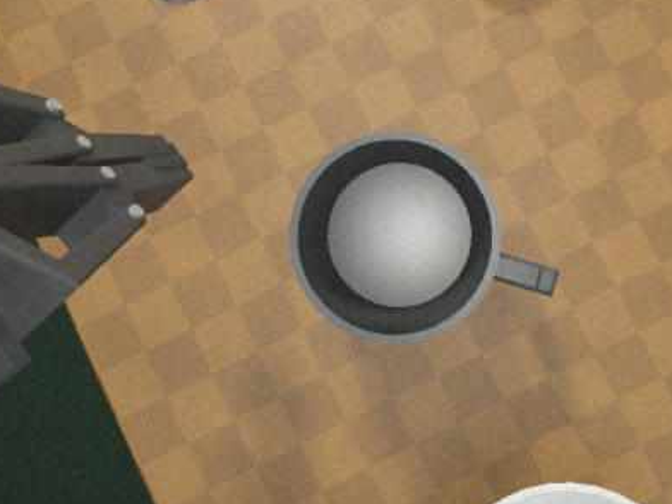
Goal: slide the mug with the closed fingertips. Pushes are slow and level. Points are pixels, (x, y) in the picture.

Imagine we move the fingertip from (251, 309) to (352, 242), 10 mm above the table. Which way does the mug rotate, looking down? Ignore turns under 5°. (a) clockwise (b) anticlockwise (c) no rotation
a
